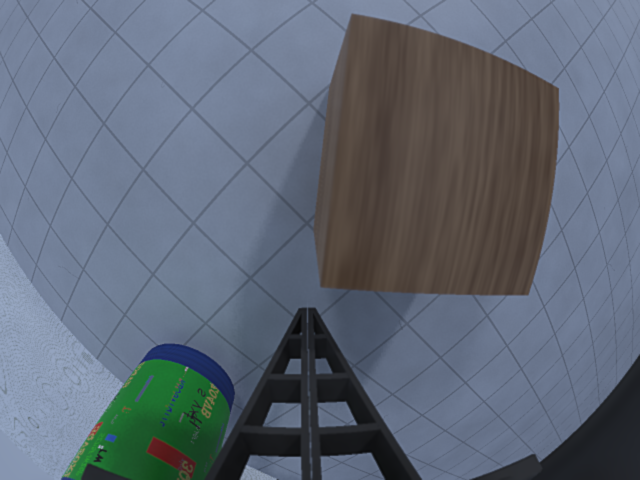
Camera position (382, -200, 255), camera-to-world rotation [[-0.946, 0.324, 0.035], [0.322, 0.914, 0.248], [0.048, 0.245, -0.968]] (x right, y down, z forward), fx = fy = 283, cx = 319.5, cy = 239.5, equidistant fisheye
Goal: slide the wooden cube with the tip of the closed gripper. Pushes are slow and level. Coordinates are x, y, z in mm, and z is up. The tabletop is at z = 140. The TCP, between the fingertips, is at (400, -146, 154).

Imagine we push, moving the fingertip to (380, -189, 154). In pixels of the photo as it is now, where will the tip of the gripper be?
(319, 195)

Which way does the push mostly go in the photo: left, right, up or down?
up

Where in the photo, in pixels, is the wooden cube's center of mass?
(419, 167)

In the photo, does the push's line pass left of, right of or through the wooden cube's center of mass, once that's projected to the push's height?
Left of it

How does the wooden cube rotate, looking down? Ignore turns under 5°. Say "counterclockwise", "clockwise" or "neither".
clockwise

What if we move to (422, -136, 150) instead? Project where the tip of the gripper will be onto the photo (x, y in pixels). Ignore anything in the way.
(268, 342)
